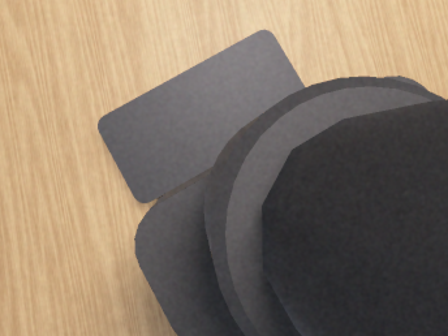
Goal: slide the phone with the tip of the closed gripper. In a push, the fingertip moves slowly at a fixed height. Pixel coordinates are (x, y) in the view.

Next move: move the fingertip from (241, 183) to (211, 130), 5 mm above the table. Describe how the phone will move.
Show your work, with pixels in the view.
In the view, it goes mostly up.
The center of mass is at (205, 115).
The push's line passes through the center of mass.
Pushing up, through the center of mass, slides it with almost no turn.
Answer: It slides along with almost no turn.
